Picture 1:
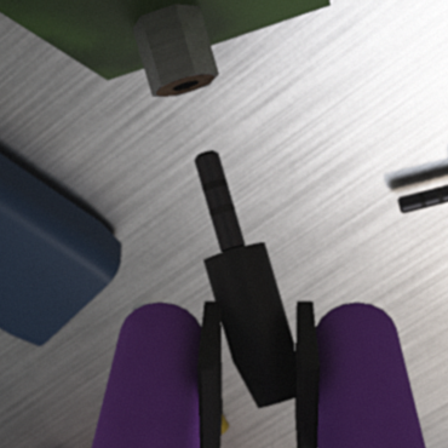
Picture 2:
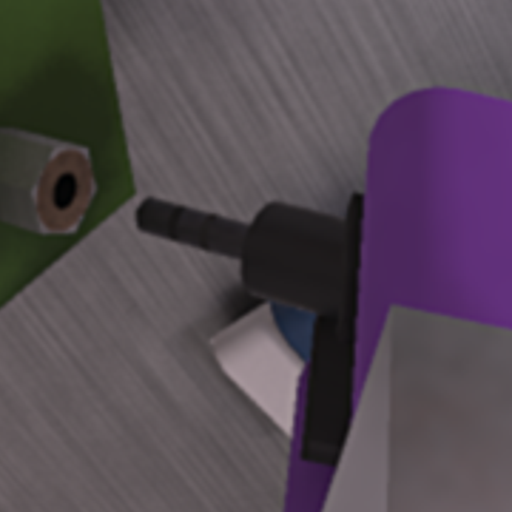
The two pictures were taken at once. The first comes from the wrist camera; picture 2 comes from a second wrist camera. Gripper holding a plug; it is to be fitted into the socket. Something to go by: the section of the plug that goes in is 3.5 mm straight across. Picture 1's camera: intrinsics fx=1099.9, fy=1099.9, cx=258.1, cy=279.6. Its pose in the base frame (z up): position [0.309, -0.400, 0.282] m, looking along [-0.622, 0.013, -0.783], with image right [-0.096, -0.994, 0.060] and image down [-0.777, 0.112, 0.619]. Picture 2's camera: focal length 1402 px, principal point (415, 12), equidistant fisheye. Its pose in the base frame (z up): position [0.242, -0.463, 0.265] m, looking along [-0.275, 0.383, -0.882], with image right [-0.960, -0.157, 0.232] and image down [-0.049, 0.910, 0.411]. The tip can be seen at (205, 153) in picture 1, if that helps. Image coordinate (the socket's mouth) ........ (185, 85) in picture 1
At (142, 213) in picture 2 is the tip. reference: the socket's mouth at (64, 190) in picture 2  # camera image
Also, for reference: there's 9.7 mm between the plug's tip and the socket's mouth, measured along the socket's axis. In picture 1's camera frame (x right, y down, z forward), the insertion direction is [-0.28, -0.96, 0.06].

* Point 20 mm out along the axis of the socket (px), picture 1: (226, 225)
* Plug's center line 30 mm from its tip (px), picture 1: (267, 365)
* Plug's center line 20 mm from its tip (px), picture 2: (326, 264)
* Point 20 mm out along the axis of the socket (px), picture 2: (233, 239)
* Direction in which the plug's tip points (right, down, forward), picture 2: [-0.89, -0.15, 0.44]
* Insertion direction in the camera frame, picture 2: [-0.89, -0.15, 0.44]
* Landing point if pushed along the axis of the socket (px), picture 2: (64, 190)
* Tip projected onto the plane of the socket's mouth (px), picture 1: (185, 85)
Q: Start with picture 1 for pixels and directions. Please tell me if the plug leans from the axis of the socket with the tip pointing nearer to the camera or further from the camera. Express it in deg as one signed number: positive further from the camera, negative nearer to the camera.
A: 0
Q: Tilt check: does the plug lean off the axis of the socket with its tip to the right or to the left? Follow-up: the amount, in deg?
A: 0 deg
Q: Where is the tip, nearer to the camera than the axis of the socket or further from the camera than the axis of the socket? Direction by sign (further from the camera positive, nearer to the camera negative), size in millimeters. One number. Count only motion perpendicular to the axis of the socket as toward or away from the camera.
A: 0
